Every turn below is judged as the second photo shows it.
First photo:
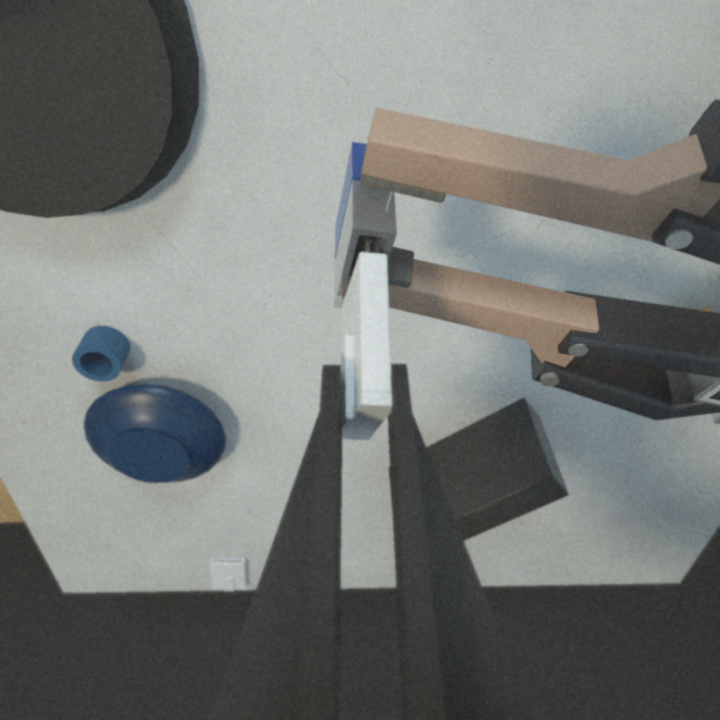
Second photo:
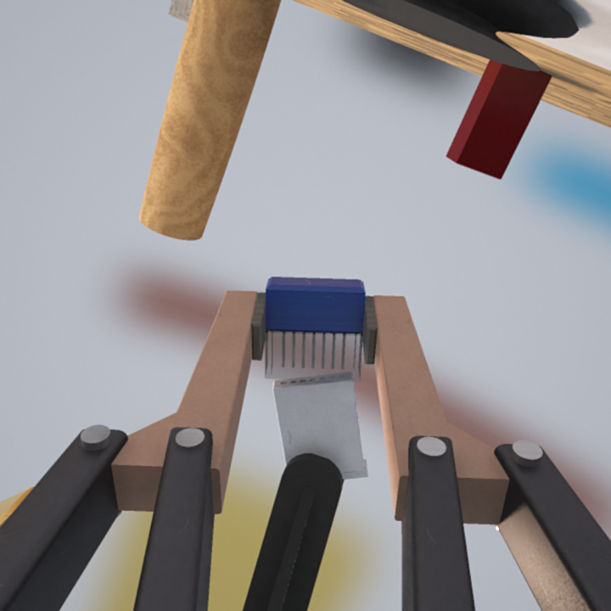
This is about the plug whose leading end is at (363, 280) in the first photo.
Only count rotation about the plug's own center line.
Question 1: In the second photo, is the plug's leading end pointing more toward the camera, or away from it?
toward

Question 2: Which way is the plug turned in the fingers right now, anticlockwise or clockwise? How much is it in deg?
11 degrees anticlockwise
